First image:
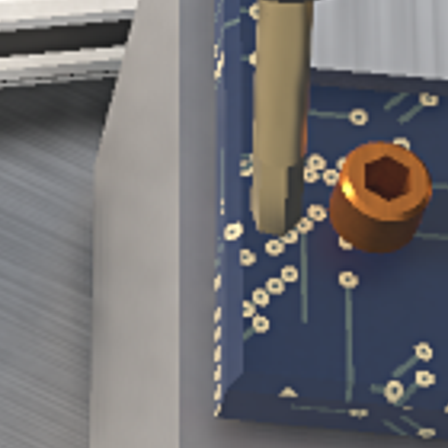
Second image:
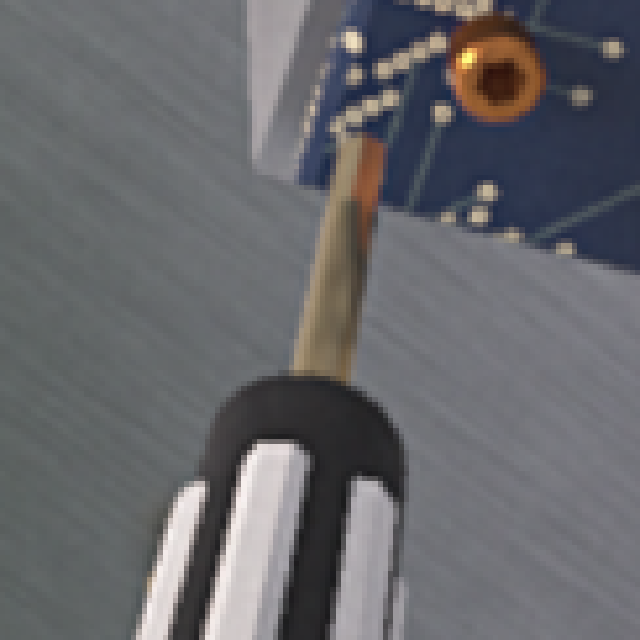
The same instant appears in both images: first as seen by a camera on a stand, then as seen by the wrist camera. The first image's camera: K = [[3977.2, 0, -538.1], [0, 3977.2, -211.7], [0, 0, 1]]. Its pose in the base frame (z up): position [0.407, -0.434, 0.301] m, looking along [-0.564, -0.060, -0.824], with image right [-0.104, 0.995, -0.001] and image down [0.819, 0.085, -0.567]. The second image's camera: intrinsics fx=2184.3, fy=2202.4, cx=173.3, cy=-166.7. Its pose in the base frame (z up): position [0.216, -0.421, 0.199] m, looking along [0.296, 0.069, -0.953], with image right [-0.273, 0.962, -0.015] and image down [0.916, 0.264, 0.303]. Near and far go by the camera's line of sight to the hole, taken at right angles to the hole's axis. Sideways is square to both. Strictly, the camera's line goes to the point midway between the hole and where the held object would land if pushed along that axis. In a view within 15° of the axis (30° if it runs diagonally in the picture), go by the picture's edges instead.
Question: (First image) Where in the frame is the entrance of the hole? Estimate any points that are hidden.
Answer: [387, 178]

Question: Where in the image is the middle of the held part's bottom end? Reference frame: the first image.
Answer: [276, 216]

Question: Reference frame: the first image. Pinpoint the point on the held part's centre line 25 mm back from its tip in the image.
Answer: [284, 28]

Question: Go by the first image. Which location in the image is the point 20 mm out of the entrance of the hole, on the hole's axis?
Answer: [447, 26]

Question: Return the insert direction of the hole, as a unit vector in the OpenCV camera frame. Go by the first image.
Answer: [0.00, 0.57, 0.82]

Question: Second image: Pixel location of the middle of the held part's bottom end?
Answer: [362, 154]

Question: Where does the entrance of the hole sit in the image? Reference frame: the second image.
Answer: [501, 82]

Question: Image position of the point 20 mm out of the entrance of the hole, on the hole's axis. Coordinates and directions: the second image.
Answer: [543, 221]

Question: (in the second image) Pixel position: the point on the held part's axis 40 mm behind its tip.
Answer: [299, 497]

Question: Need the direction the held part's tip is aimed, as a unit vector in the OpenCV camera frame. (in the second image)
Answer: [0.16, -0.29, 0.94]

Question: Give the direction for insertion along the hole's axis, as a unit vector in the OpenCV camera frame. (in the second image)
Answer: [0.01, -0.30, 0.95]

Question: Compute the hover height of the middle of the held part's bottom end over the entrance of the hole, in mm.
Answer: 4.0 mm

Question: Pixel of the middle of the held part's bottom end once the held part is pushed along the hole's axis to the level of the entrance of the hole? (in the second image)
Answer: [359, 128]

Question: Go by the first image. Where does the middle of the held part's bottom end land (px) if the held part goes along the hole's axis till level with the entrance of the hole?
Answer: [266, 244]

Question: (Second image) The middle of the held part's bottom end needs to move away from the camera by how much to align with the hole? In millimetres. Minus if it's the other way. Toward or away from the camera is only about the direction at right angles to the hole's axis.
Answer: -1.1

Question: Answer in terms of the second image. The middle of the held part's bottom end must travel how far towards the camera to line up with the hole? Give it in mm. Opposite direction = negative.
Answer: 1.1

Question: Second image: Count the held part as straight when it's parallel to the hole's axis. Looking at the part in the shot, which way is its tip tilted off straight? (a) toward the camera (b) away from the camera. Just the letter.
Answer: b

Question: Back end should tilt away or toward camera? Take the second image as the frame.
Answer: away

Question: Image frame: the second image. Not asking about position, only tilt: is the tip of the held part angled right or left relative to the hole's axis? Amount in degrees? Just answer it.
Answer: Right, 8°

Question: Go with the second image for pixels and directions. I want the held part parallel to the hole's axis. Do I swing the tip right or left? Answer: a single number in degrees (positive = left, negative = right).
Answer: 8

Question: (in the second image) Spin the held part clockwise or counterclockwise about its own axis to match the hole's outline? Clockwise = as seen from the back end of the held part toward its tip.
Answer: Clockwise

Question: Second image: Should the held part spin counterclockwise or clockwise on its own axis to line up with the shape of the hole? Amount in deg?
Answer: Clockwise, 16°

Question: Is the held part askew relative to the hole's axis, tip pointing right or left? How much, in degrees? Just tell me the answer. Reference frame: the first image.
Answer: Right, 7°

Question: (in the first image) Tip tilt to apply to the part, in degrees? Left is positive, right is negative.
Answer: +7°
